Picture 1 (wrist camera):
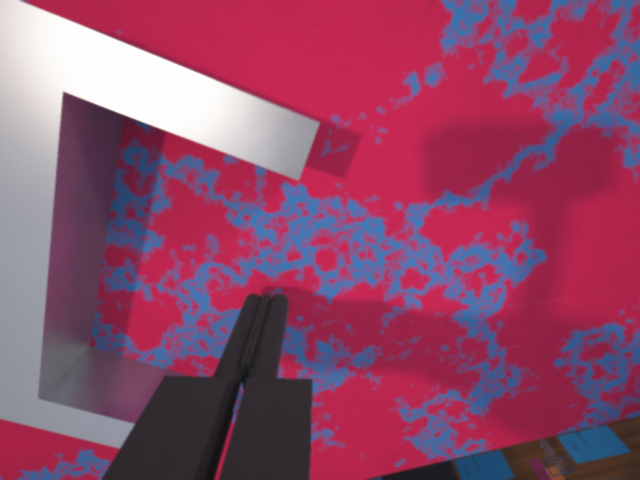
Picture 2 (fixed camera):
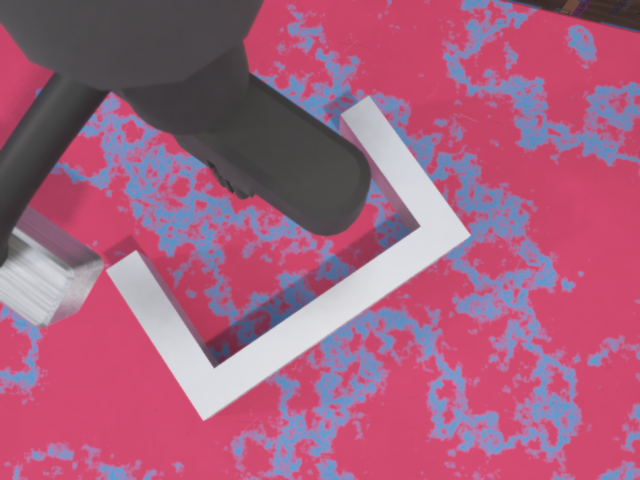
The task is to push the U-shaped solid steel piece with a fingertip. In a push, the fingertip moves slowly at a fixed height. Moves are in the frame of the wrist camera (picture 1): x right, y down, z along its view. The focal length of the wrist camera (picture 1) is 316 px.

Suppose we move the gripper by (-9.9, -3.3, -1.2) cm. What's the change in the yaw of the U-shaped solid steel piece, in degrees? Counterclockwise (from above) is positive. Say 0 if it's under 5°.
0

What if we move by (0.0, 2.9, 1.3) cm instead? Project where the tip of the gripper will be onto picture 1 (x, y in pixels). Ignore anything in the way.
(271, 362)
